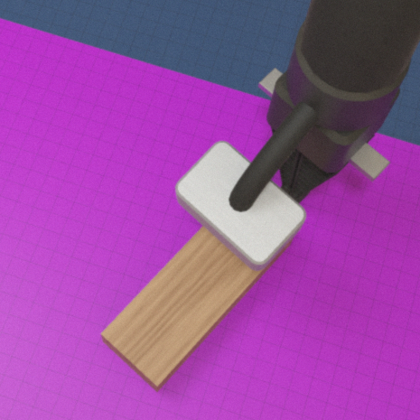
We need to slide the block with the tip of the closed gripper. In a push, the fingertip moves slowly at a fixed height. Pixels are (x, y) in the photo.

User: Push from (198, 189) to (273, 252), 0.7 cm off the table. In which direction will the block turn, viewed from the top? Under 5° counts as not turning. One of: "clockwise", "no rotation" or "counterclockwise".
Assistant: clockwise
